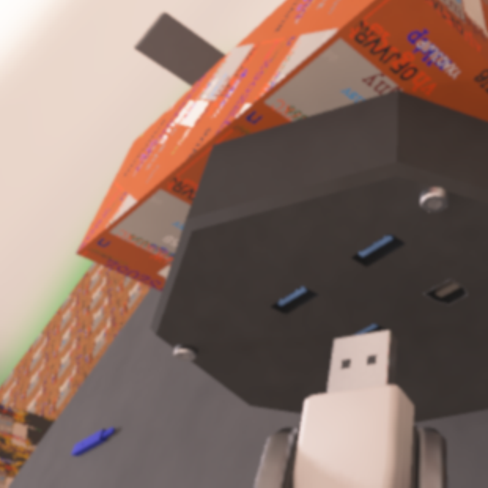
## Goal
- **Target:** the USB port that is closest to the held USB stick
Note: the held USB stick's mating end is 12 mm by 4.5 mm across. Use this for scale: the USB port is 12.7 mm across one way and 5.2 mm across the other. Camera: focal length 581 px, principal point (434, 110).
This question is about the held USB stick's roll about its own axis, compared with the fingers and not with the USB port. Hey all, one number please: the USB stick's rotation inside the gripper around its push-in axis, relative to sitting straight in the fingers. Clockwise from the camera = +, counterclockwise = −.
-18°

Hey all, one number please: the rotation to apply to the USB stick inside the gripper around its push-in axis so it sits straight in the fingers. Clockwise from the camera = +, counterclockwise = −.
18°

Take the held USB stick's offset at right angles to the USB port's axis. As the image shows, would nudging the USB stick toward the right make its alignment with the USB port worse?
No

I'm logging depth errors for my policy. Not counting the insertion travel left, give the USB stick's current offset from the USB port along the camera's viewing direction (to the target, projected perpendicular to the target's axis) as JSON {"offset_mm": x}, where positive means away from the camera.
{"offset_mm": 2.0}

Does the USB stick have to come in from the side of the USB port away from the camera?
Yes

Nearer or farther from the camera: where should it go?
nearer

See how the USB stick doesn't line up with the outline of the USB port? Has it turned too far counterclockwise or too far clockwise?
clockwise

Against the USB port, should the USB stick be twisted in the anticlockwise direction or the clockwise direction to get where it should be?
anticlockwise

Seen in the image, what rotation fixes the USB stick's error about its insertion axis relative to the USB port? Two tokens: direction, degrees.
anticlockwise 24

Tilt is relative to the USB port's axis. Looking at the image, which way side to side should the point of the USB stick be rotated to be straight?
Left
